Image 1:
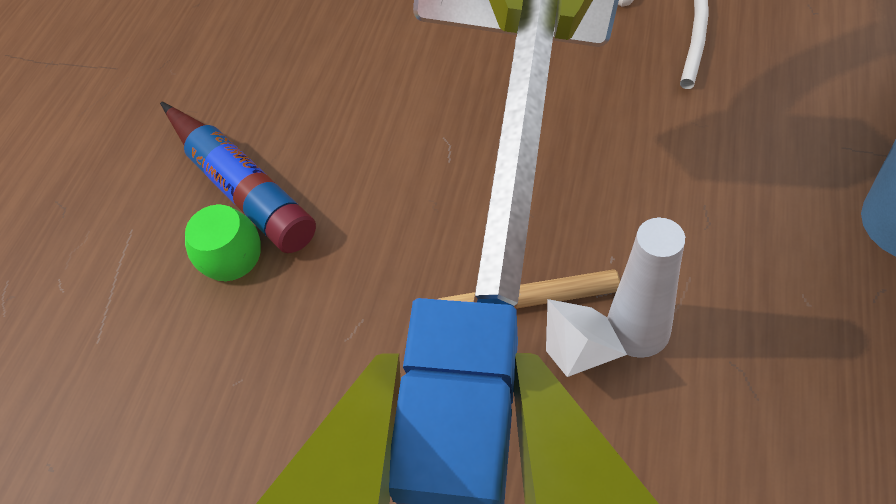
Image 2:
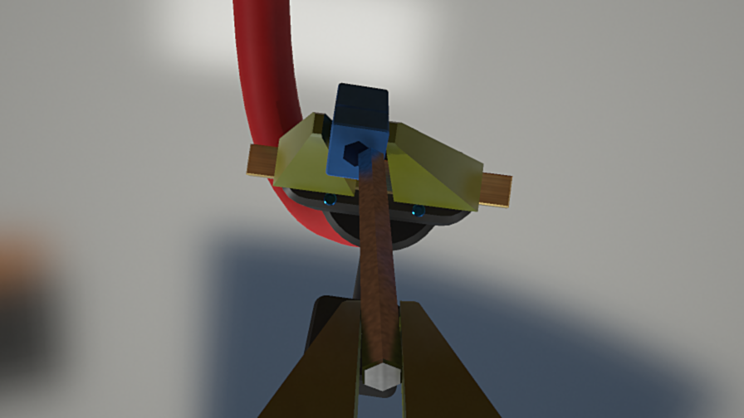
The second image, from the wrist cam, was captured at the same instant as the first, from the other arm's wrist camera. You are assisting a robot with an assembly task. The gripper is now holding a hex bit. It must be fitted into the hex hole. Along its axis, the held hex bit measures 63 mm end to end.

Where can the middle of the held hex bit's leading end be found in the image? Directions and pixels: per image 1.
x=494, y=306
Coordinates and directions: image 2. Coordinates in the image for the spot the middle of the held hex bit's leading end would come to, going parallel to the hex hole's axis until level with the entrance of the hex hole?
x=371, y=154
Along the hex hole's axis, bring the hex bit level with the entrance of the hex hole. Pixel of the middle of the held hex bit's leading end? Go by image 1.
x=493, y=323
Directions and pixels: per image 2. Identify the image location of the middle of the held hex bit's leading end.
x=370, y=159
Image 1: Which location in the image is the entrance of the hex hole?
x=468, y=320
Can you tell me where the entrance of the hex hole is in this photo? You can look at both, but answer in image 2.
x=356, y=153
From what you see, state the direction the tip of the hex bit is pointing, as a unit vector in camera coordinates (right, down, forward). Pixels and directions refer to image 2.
[-0.03, -0.54, 0.84]
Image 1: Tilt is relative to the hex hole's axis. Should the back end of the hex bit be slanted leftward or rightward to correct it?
It should be slanted leftward.
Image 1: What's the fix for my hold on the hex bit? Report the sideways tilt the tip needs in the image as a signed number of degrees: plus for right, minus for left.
2°
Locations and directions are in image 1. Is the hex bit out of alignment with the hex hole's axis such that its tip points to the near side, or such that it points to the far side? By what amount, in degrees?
2 degrees to the near side
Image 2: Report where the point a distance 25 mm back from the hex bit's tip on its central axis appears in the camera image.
x=374, y=222
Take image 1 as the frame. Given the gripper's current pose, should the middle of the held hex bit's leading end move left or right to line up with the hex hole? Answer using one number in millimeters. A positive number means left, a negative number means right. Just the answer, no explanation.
3.3
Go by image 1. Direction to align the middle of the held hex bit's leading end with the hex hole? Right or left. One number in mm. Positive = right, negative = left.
-3.3
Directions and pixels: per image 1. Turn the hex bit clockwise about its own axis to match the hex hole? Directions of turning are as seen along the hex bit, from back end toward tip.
Yes
